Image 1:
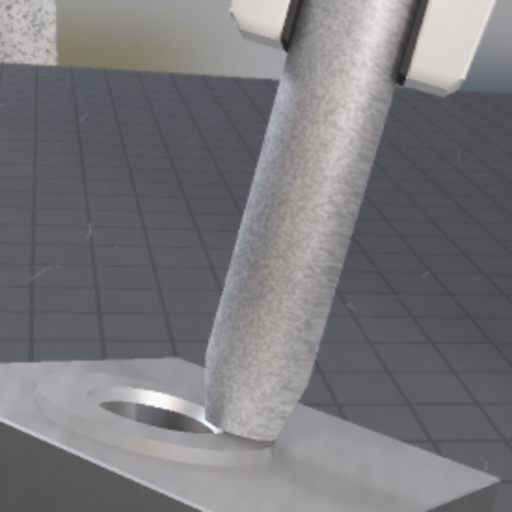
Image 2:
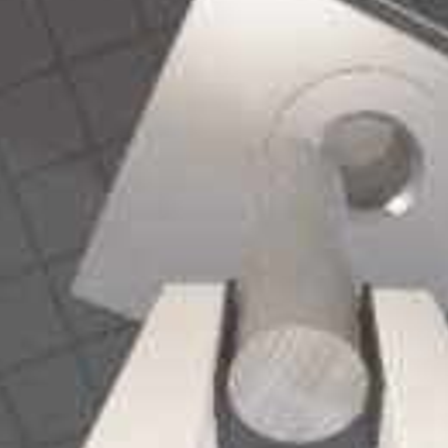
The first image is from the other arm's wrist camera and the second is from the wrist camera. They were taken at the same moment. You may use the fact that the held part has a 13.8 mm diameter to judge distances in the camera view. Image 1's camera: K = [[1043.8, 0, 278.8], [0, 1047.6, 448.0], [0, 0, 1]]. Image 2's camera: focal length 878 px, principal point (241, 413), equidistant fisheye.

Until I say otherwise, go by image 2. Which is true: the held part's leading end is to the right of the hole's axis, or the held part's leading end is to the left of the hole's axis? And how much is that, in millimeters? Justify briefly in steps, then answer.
Tip at (296, 167), hole at (365, 167)
Gap along the axis ≈ 0.4 mm
Pushed straight in, it lands at (296, 166)
Its miss has a component of 67.5 px to the left
Scale that way ≈ 6.26 px/mm
Offset = 67.5 / 6.26 = 10.8 mm
=> Left, 10.8 mm
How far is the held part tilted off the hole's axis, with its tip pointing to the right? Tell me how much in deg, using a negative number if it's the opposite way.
2
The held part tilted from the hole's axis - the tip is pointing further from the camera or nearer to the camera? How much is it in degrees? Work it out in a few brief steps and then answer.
If it were straight, the held part would be seen about 18° from end-on
It's seen about 20° from end-on
Its rear end leans 20 - 18 = 2° further from the camera, so its tip points nearer to the camera
=> Nearer, 2°
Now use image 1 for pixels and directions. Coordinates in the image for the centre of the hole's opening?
(158, 409)
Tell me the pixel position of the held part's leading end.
(240, 428)
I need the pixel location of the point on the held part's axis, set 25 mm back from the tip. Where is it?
(293, 241)
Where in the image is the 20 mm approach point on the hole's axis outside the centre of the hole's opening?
(194, 259)
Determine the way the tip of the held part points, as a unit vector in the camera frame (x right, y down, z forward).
[-0.28, 0.94, 0.20]
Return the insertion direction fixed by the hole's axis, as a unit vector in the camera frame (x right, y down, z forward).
[-0.25, 0.94, 0.24]
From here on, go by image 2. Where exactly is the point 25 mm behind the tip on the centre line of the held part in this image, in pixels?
(297, 232)
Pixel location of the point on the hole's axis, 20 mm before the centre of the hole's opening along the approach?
(379, 212)
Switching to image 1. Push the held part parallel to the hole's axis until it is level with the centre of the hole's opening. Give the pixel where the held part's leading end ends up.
(239, 431)
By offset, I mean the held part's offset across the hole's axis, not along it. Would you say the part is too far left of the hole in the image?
No
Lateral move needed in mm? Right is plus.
-11.0 mm
